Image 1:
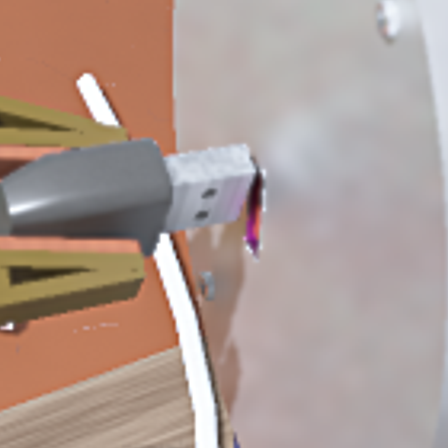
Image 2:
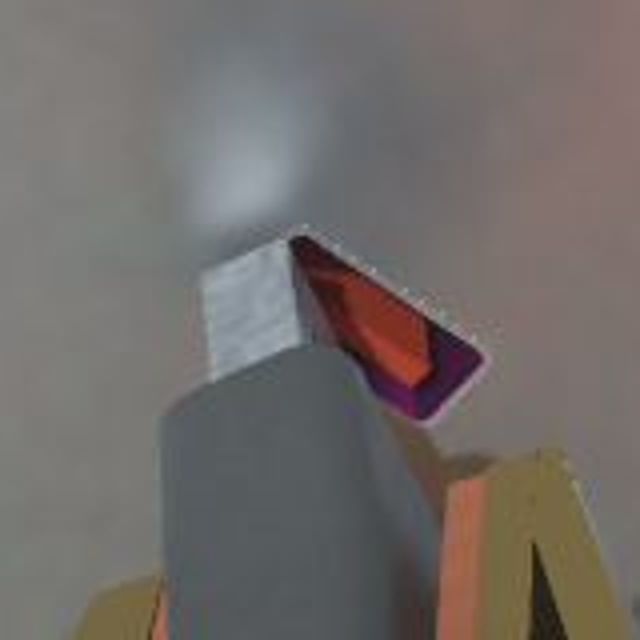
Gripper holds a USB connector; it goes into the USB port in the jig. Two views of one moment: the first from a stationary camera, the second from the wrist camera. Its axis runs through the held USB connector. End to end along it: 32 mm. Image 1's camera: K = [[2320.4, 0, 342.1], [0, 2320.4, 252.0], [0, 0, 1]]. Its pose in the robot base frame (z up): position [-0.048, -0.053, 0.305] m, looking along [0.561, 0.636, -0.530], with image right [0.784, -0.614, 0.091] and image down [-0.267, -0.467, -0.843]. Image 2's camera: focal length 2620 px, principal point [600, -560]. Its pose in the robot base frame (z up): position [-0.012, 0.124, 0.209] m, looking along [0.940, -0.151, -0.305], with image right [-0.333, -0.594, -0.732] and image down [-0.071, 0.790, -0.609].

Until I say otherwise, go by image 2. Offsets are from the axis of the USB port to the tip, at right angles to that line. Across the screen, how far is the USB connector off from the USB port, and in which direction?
3.7 mm to the left
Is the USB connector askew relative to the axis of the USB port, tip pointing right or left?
Left
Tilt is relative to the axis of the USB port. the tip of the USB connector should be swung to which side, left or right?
right
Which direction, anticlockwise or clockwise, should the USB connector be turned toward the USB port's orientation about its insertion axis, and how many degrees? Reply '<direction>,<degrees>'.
anticlockwise,27
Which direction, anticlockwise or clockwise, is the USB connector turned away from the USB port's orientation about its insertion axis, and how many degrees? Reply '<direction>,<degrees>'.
clockwise,27
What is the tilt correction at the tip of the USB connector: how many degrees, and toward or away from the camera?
2° toward the camera
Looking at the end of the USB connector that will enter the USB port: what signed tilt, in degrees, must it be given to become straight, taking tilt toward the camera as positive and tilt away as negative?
2°
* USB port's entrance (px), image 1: [255, 209]
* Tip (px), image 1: [241, 182]
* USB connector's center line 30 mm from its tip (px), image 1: [17, 220]
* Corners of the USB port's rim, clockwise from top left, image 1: [252, 157], [264, 177], [257, 261], [245, 240]
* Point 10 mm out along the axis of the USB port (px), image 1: [180, 217]
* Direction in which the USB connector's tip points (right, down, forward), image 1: [0.91, -0.17, 0.37]
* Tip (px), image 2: [289, 345]
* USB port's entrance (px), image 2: [362, 329]
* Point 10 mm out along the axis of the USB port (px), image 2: [371, 464]
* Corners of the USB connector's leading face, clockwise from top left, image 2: [199, 272], [284, 234], [377, 417], [294, 454]
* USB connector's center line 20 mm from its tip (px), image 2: [329, 630]
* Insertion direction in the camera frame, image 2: [-0.13, -0.31, 0.94]
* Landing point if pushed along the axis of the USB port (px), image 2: [289, 329]
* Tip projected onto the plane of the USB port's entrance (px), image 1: [251, 181]
